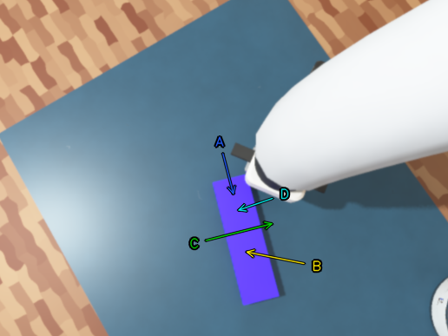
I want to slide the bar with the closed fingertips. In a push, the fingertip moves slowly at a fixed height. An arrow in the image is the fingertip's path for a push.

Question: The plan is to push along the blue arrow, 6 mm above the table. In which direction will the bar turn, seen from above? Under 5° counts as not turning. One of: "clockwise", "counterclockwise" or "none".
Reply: none
